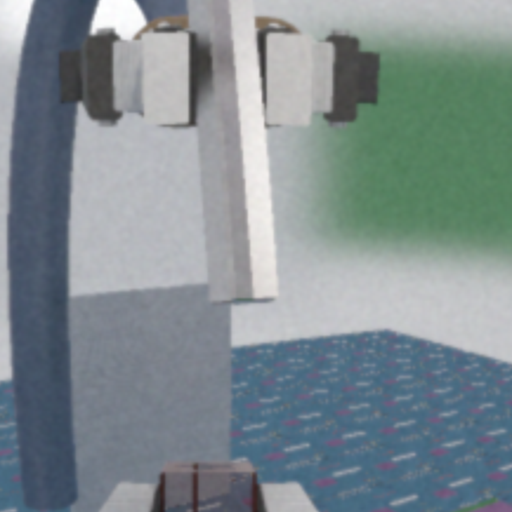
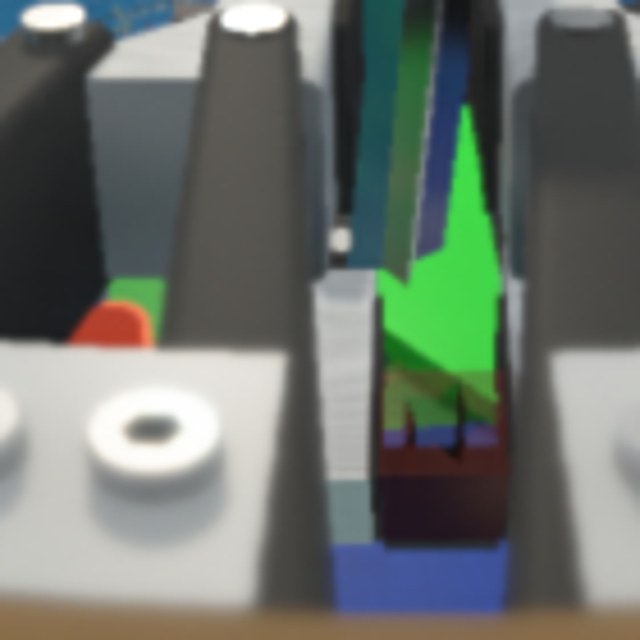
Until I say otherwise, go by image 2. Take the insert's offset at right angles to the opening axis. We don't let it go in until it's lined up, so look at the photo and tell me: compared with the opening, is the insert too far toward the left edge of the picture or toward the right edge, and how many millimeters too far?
Toward the left edge, 7 mm

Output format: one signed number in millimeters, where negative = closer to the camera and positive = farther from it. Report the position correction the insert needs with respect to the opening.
-8

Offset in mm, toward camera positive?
-8 mm

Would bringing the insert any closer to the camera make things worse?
No

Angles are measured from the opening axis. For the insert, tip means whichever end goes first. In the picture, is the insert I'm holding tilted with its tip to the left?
Yes

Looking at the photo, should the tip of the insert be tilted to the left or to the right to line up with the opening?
To the right.

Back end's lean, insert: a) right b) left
a

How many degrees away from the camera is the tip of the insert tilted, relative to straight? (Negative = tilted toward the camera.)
-2°

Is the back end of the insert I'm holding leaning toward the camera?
No.

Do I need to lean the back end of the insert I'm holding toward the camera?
Yes.
